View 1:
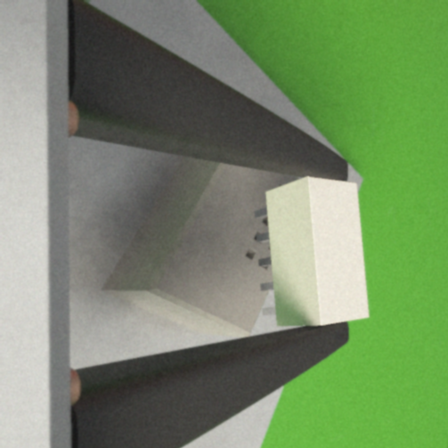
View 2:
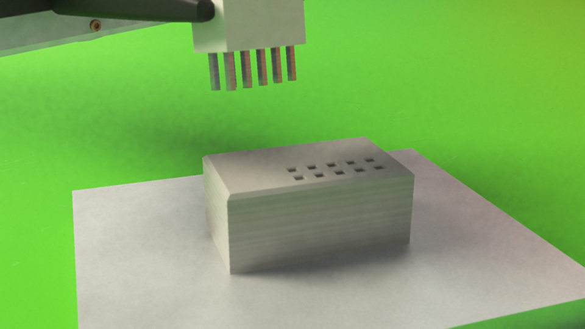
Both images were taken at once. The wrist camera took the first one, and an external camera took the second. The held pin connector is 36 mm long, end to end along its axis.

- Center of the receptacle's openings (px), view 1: (274, 225)
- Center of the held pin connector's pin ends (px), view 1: (273, 262)
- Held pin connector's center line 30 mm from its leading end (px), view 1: (327, 251)
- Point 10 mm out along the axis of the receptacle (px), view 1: (291, 224)
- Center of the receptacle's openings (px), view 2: (336, 168)
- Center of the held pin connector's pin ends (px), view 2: (255, 85)
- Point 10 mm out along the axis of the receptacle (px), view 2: (336, 143)
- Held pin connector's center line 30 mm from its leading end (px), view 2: (248, 2)
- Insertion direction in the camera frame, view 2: [0.00, 0.93, 0.37]
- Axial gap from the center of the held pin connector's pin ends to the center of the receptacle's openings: 30.7 mm
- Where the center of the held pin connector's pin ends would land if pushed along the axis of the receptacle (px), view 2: (257, 162)
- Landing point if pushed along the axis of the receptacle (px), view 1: (215, 264)
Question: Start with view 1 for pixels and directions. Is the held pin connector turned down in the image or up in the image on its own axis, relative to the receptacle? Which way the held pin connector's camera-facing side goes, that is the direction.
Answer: Down
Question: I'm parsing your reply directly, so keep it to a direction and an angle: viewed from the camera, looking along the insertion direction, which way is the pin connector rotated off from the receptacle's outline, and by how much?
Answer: counterclockwise 30°
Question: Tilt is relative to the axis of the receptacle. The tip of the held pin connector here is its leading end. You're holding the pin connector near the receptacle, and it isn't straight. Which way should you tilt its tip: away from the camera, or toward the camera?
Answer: toward
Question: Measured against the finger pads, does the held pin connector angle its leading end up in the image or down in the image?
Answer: Down
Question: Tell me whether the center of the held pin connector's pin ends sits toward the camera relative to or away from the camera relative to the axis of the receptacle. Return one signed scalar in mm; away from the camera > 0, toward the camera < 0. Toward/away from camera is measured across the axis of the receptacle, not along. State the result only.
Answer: -27.7
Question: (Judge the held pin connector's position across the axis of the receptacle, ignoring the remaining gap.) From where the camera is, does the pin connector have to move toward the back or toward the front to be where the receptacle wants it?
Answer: back
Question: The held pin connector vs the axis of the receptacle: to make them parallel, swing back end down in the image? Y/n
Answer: Yes
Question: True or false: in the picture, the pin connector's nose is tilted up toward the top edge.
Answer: False
